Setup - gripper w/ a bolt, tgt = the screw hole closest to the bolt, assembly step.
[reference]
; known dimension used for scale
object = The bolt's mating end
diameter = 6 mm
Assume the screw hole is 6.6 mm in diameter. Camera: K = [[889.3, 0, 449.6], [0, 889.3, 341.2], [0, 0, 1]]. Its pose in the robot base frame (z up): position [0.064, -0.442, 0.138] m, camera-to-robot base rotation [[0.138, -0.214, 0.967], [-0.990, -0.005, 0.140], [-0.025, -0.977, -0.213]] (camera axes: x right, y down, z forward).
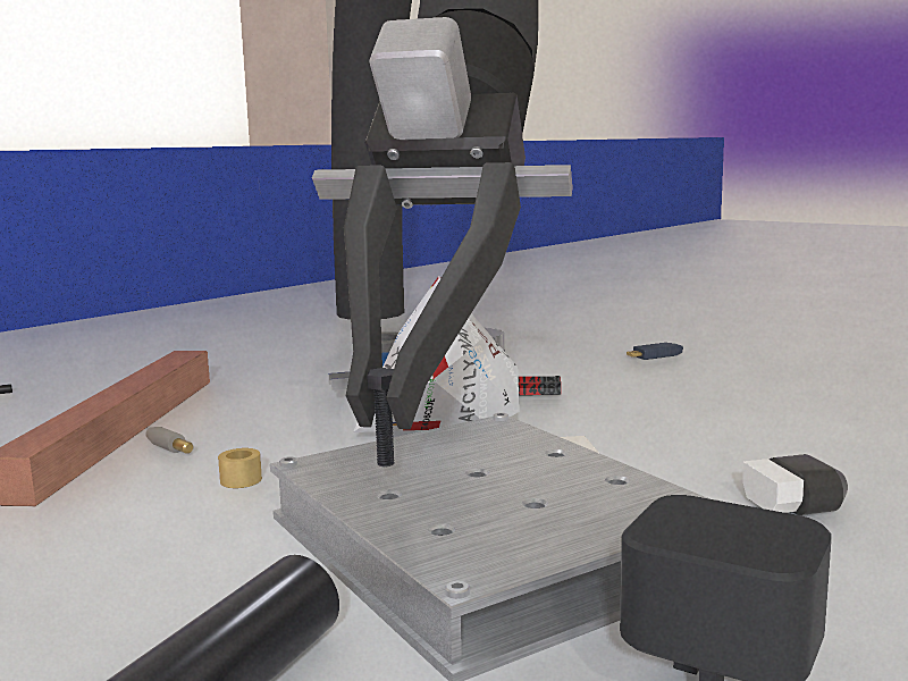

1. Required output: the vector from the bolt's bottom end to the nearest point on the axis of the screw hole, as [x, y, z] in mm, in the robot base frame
[2.1, -0.2, 0.0]

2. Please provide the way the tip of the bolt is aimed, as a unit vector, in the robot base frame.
[0.00, 0.00, -1.00]

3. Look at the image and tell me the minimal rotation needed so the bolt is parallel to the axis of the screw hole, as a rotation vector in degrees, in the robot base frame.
[0, 0, 0]

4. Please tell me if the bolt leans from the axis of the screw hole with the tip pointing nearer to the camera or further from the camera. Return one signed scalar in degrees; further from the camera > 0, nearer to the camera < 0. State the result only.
0

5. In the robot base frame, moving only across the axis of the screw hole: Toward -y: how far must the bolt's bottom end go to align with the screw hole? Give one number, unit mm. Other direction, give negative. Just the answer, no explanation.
0.2

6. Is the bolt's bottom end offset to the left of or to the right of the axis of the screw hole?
Left

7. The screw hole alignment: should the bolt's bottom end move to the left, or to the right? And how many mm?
Right, 0.7 mm
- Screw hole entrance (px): [389, 494]
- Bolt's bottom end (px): [385, 464]
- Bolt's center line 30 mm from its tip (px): [382, 378]
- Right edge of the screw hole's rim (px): [398, 494]
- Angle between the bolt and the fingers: 51°
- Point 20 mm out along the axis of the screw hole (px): [386, 439]
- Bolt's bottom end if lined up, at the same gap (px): [387, 462]
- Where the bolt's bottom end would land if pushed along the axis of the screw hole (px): [387, 496]
